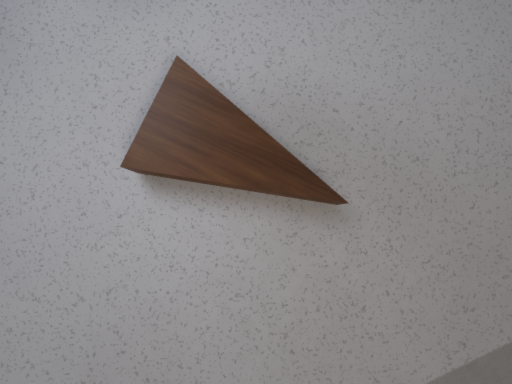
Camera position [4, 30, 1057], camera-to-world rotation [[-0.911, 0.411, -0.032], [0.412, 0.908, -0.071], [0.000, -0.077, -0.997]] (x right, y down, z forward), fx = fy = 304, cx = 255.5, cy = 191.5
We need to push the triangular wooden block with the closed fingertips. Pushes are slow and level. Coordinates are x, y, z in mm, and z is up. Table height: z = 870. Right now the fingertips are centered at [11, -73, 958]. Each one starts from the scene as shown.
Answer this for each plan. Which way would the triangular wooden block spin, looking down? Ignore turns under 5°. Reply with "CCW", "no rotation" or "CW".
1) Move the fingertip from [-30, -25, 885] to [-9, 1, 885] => CW
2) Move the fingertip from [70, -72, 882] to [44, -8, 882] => CCW
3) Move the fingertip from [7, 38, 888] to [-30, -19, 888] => CCW
